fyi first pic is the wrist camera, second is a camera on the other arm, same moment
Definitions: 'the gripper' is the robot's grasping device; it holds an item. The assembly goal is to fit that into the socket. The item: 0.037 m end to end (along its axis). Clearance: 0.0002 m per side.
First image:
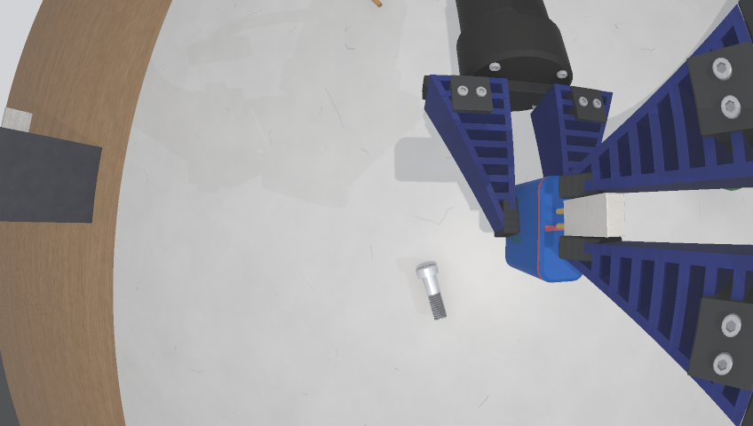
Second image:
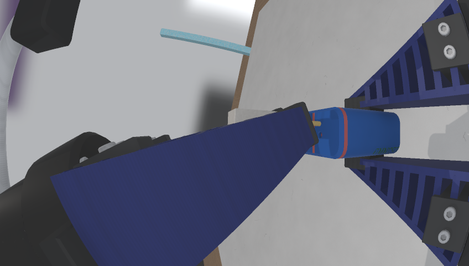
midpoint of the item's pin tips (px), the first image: (558, 218)
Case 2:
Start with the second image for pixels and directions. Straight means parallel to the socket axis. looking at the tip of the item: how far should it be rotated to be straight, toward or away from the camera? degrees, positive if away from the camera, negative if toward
-2°
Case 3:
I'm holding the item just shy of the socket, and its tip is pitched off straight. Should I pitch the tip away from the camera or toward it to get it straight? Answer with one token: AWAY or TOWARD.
TOWARD
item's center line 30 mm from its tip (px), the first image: (603, 215)
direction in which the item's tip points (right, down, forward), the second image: [0.97, 0.04, 0.24]
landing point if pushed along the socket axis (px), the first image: (557, 218)
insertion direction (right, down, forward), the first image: [0.05, 0.01, 1.00]
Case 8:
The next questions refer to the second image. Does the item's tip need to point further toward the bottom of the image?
No
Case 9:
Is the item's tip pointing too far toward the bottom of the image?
Yes
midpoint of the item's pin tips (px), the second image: (316, 124)
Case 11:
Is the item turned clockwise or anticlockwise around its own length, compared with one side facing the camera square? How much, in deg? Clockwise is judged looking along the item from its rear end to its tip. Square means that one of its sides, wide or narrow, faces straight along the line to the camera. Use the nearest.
anticlockwise, 5°
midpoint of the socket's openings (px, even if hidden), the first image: (567, 221)
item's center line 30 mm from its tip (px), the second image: (249, 119)
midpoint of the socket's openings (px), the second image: (316, 134)
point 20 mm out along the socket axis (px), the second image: (274, 134)
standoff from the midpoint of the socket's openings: 1 mm
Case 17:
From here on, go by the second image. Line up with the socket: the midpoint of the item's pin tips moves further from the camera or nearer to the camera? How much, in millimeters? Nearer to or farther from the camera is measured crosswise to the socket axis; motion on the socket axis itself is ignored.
further, 1 mm
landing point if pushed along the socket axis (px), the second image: (317, 124)
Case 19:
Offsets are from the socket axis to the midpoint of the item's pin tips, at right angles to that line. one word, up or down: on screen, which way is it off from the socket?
up
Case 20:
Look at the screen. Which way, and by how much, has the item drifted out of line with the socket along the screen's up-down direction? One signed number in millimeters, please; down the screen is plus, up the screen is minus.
-5 mm
